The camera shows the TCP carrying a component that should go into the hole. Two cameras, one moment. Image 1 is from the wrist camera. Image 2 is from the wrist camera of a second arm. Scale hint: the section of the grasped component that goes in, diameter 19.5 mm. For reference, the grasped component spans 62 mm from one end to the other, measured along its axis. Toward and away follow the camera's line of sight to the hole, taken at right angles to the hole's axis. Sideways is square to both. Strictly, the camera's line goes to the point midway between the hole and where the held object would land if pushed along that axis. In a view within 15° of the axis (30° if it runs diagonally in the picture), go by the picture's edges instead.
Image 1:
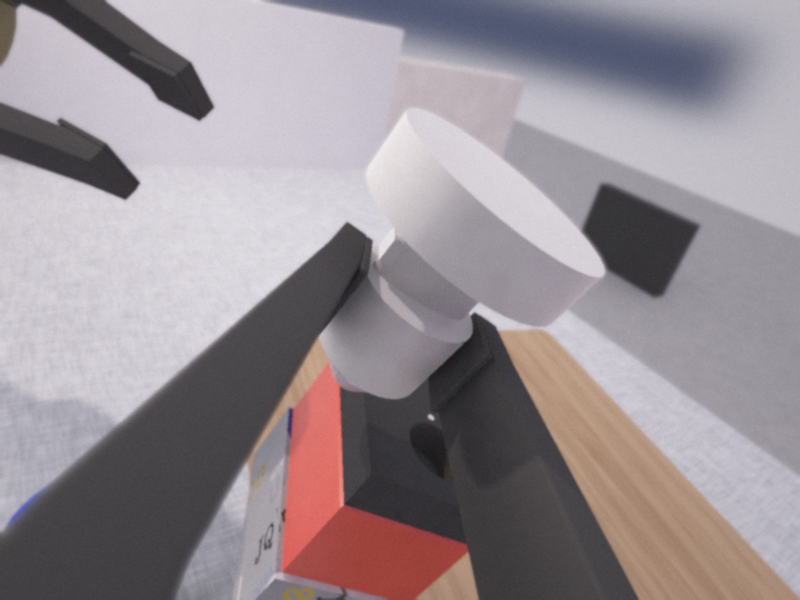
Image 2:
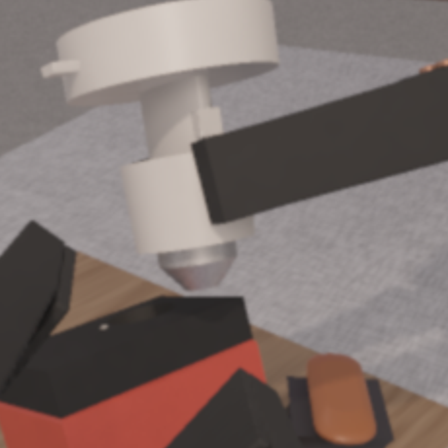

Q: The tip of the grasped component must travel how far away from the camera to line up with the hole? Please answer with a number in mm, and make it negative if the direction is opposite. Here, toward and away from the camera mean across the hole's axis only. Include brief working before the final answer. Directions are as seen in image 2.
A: Image 2: leading end at [202, 287], hole at [142, 313]
Image 1: leading end at [346, 377], hole at [438, 451]
Let g be the gap along the axis, d the offset away from image 2's camera, and s the offset to the right in image 2
s ≈ 17.0 mm
In image 2 it looks 2.5 mm out along the axis: 0.98 g + 0.18 d - 0.01 s = 2.5
In image 1 it looks -29.2 mm across the axis (right is positive): 0.99 d + 0.14 s = -29.2
Solving: g = 8.6 mm, d = -31.9 mm
Answer: +31.9
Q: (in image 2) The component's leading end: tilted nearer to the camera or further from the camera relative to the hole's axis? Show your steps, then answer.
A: If it were straight, the component would be seen about 81° from end-on
It's seen about 83° from end-on
Its back end leans 83 - 81 = 2° further from the camera, so its leading end points nearer to the camera
Answer: Nearer
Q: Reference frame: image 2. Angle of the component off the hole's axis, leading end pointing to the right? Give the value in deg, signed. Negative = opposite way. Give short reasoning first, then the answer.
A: Leading end at [202, 287]
50 mm back along its center line: [171, 80]
If it were straight, that would be at [153, 83]
The difference has a component of 18.6 px to the right
At about 4.26 px/mm, that's 18.6 / 4.26 = 4.4 mm
Its back end leans asin(4.4 / 50) = 5° that way, so its leading end points to the left
Answer: -5
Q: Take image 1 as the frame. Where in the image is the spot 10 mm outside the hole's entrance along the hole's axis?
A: [460, 428]
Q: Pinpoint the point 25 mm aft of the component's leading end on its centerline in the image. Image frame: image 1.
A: [402, 312]
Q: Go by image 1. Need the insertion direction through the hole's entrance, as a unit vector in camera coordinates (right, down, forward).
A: [-0.57, 0.73, 0.37]
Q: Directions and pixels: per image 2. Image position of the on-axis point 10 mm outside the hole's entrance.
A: [133, 279]
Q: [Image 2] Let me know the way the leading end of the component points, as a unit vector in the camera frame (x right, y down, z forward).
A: [0.16, 0.97, 0.17]
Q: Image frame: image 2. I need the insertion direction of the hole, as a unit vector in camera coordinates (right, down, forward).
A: [0.25, 0.95, 0.21]
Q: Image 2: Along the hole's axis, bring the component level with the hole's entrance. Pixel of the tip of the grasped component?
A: [210, 319]
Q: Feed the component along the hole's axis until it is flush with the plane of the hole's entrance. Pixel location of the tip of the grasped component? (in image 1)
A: [329, 399]
